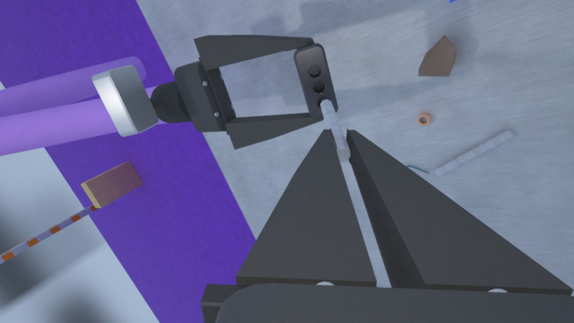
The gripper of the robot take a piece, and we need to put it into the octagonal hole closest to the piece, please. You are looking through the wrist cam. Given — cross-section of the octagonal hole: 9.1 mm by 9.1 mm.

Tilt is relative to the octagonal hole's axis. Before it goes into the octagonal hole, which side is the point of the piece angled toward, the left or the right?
It's angled toward the left.
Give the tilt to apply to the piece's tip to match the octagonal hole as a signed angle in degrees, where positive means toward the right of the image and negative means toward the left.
+2°
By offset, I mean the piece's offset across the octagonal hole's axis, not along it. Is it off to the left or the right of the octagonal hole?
right
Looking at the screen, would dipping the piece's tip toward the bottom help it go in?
Yes
